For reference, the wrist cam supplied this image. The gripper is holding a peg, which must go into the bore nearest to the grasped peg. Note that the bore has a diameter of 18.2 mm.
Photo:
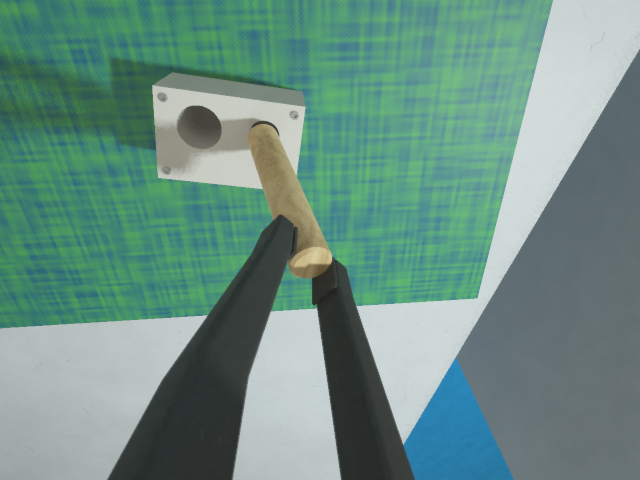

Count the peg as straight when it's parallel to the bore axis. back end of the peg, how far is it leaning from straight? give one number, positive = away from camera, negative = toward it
+9°

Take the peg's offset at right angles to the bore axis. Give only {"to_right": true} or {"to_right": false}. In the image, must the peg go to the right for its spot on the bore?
{"to_right": true}

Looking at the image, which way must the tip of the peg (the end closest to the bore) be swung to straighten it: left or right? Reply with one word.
right

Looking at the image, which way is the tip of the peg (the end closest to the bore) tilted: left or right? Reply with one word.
left
